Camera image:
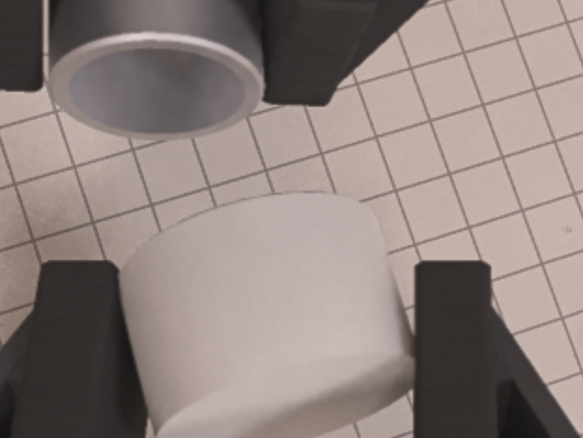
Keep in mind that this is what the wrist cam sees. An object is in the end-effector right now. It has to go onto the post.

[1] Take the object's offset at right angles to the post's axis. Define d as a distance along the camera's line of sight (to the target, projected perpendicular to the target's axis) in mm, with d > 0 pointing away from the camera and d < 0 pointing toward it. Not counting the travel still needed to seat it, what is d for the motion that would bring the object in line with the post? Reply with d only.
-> -4.0

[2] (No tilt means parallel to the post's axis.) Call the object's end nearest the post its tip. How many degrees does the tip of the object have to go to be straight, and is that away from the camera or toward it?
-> 3°, toward the camera

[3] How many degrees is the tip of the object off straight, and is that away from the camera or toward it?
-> 3°, away from the camera

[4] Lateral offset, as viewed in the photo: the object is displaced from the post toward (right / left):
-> Right

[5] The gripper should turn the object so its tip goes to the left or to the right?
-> So the tip goes to the right.
